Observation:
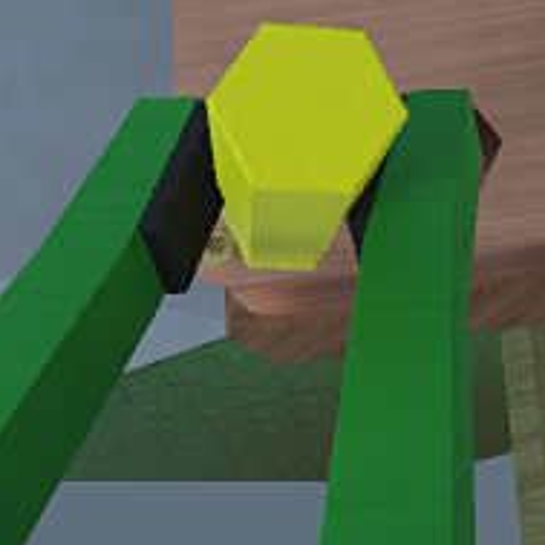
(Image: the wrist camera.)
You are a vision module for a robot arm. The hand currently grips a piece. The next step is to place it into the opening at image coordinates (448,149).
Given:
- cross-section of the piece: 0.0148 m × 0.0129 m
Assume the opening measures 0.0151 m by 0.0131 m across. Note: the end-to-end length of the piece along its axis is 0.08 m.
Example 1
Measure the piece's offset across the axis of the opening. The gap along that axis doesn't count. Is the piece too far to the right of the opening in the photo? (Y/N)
N
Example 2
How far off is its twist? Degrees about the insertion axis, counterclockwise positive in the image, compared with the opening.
-8
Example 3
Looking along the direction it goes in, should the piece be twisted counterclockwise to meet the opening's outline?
Yes.
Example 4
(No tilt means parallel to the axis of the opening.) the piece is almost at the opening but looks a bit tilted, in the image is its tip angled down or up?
its tip is angled up.
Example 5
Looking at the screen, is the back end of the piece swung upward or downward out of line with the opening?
downward
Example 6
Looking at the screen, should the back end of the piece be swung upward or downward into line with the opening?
upward
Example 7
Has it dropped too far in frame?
Yes
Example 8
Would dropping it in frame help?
No
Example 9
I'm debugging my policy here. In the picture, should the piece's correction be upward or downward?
Upward
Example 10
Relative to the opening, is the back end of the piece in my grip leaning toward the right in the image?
Yes
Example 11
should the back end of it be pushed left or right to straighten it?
left
